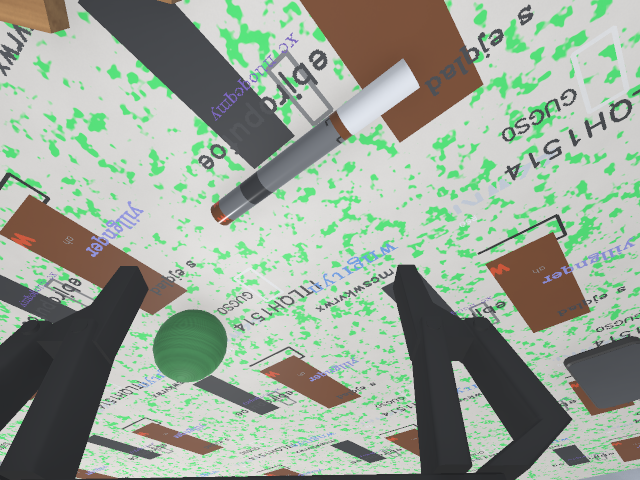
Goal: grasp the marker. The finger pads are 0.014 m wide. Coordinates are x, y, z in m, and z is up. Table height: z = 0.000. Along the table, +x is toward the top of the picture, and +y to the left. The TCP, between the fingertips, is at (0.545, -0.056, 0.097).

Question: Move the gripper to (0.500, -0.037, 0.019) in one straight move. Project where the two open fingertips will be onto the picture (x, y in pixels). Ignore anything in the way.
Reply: (182, 239) and (332, 238)

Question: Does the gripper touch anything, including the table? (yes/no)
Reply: no

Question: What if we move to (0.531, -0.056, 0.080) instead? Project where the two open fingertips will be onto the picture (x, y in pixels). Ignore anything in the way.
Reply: (168, 271) and (383, 270)

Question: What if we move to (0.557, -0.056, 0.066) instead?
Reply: (161, 206) and (385, 206)
